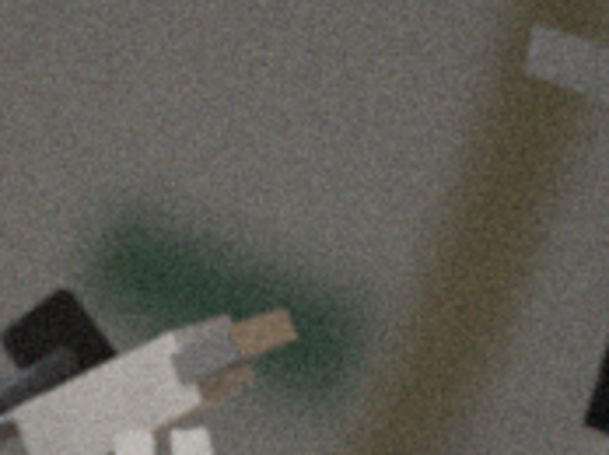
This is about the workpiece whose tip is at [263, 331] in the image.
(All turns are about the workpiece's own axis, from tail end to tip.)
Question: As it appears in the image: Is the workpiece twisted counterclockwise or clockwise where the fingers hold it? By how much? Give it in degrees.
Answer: Clockwise, 19°
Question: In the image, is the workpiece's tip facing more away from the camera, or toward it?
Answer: Toward
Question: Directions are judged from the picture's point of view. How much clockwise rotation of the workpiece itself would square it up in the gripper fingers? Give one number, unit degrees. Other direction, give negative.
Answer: -19
